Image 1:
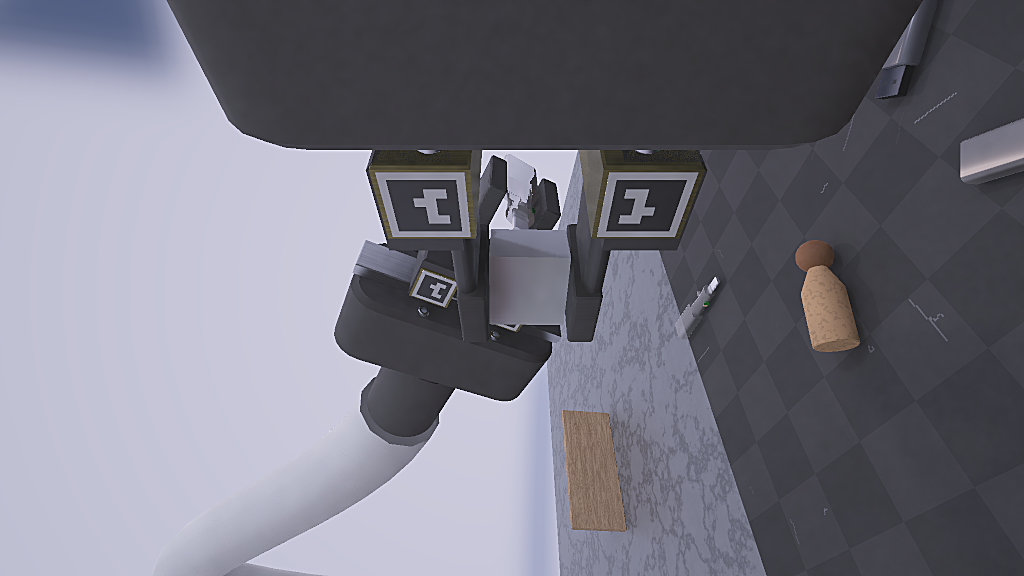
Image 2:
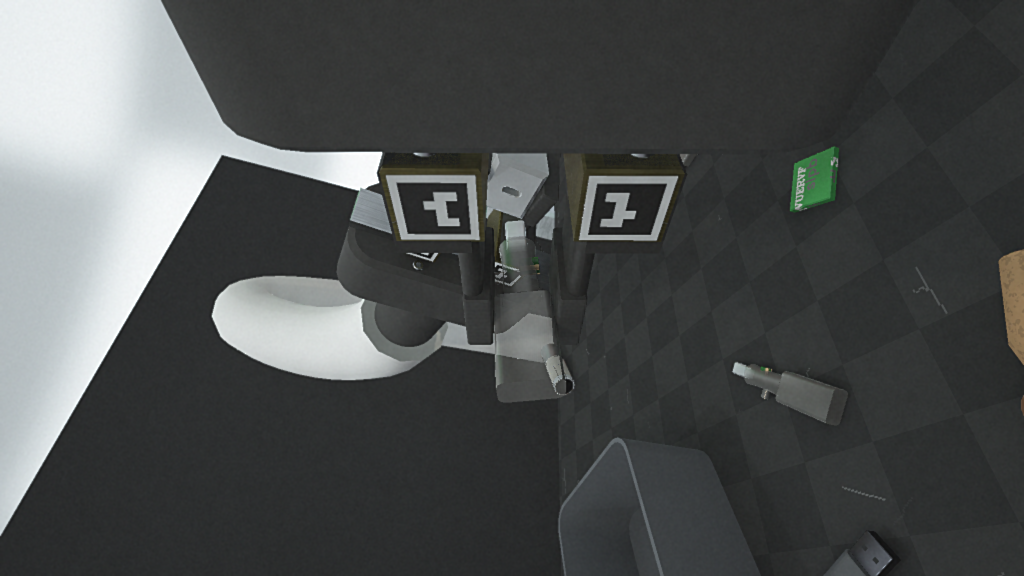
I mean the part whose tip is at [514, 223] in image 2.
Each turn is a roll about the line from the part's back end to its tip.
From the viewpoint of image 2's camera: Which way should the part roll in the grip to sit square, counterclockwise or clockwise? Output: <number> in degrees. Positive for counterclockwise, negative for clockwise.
-4.4
